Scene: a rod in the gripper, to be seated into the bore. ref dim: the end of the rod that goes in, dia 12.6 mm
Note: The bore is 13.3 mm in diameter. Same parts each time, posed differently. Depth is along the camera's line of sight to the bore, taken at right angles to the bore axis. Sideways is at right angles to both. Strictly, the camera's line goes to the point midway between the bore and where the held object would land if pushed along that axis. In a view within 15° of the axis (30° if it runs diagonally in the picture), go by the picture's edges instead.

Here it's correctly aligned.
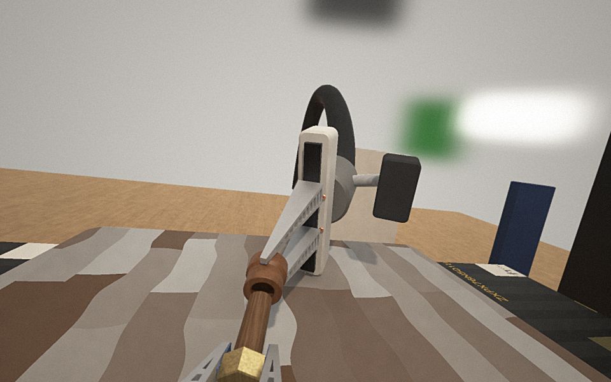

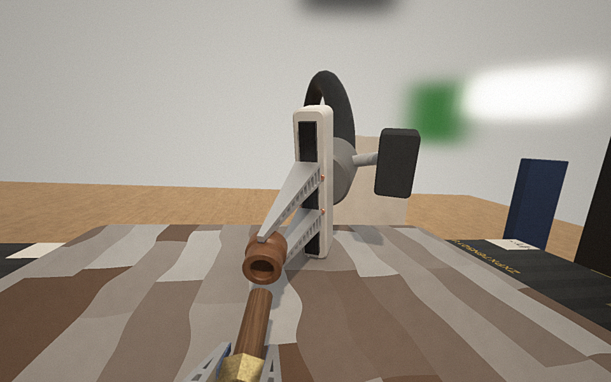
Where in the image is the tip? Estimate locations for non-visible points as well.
[261, 295]

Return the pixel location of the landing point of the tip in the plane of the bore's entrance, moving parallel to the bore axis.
[264, 282]

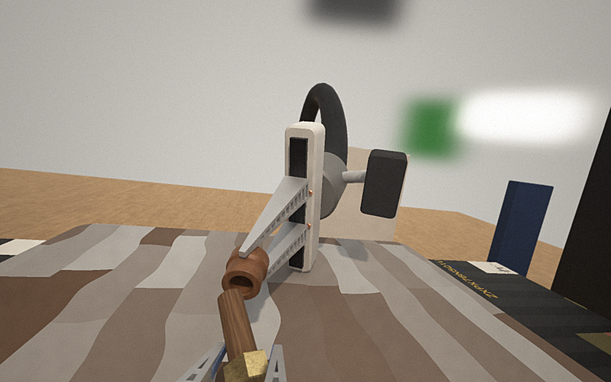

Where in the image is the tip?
[229, 296]

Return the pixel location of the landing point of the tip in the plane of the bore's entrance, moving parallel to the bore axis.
[234, 283]

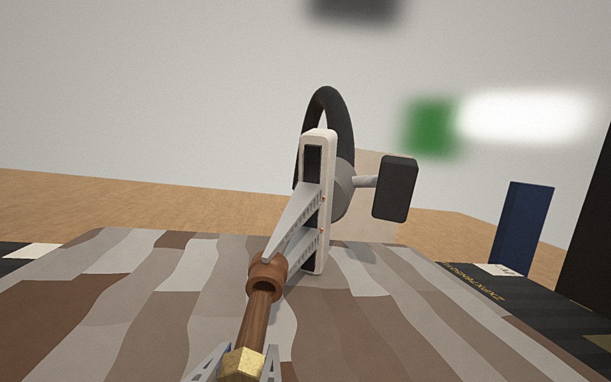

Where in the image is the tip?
[260, 299]

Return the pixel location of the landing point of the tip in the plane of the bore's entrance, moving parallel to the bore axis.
[263, 287]

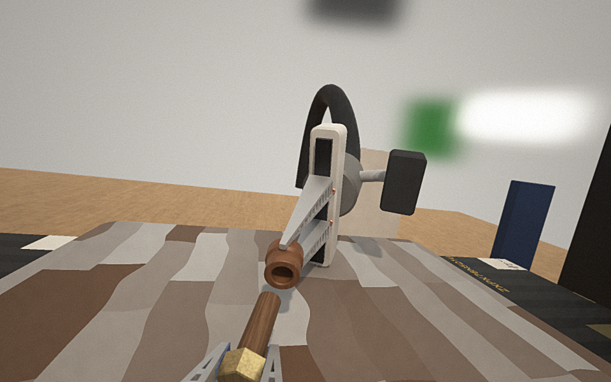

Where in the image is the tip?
[269, 300]

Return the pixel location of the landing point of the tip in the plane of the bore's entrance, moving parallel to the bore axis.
[274, 276]

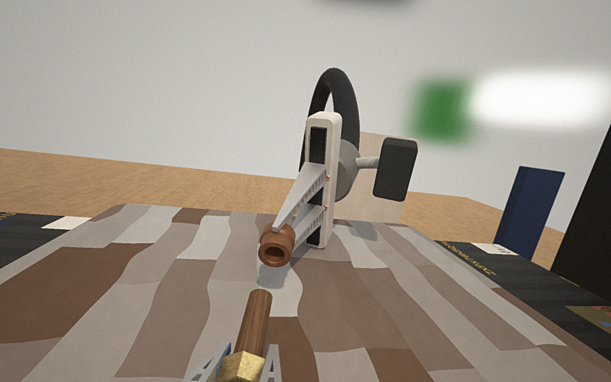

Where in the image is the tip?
[261, 296]

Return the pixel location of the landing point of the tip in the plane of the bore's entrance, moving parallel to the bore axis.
[272, 252]

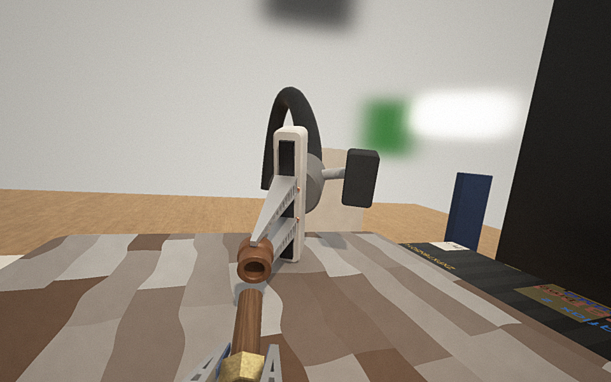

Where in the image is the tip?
[250, 296]

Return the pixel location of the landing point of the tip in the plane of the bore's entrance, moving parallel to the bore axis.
[254, 263]

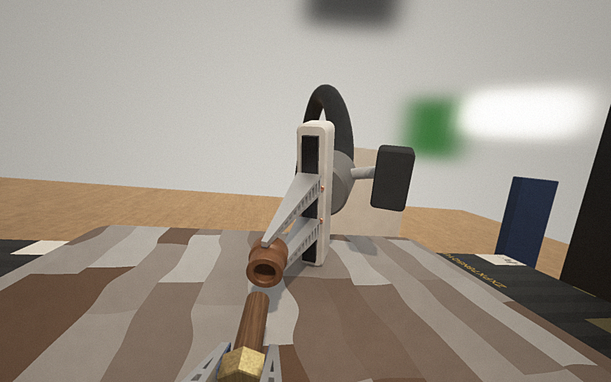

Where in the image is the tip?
[258, 300]

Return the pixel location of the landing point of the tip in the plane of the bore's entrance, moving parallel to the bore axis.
[263, 279]
